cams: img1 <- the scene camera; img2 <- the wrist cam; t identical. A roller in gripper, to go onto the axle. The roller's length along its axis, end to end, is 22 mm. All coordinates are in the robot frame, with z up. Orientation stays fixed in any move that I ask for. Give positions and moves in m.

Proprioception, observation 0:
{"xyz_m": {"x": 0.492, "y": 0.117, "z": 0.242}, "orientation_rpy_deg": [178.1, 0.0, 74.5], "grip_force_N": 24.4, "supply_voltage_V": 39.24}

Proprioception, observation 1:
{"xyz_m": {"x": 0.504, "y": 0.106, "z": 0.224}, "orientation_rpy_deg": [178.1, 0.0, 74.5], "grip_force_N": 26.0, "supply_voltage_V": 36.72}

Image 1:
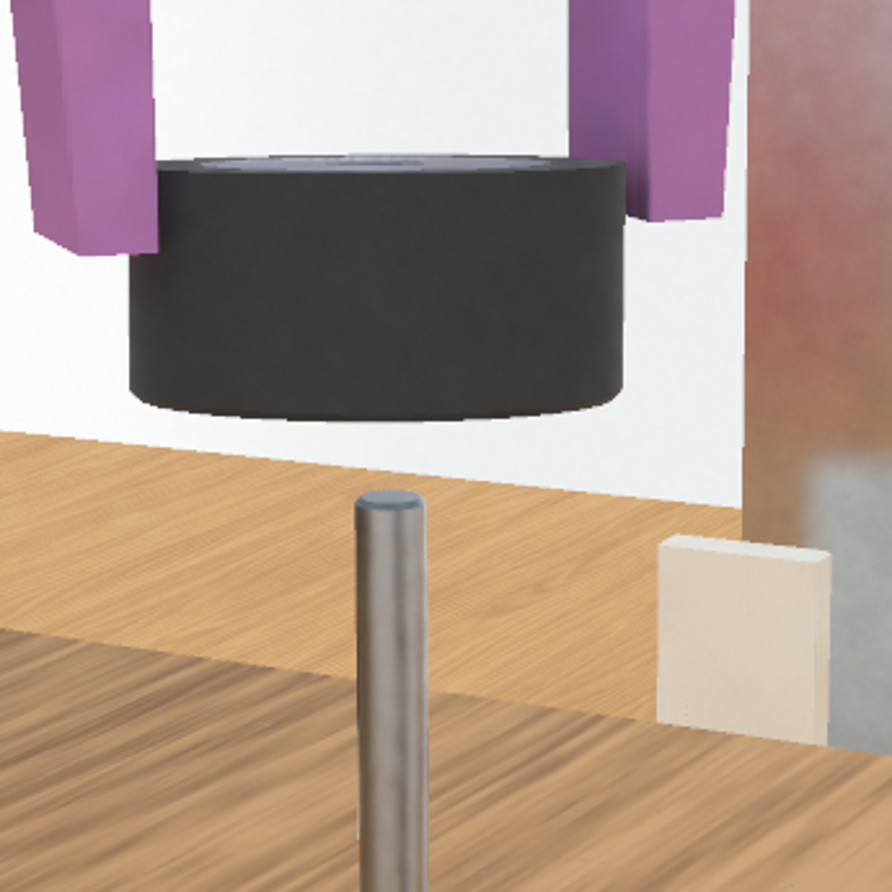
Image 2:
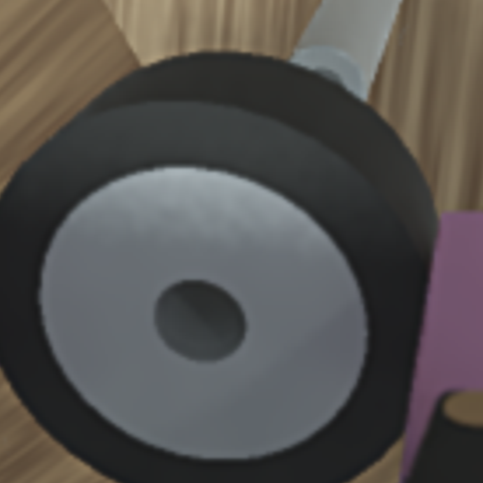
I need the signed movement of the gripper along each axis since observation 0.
{"x": 0.012, "y": -0.011, "z": -0.018}
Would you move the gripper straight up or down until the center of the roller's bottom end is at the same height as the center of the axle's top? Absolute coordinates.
{"x": 0.504, "y": 0.106, "z": 0.214}
